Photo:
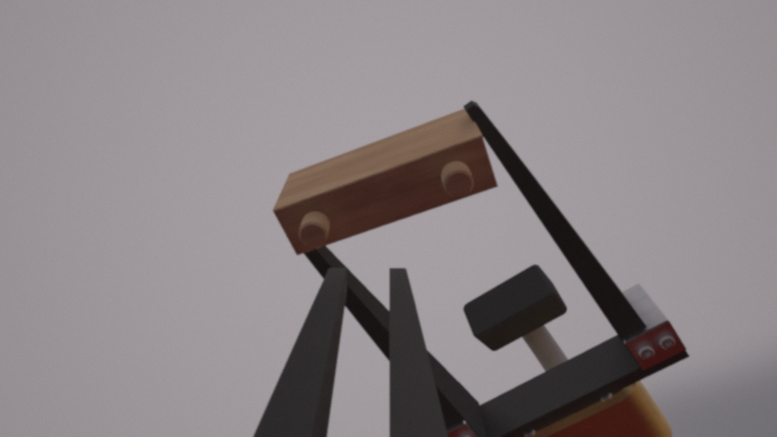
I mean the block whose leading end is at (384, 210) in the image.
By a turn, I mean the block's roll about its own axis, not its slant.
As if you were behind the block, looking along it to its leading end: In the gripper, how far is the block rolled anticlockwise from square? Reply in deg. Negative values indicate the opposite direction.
16
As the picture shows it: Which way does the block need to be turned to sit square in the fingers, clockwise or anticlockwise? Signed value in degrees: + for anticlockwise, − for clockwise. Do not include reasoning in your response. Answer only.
16
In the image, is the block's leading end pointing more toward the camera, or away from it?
toward
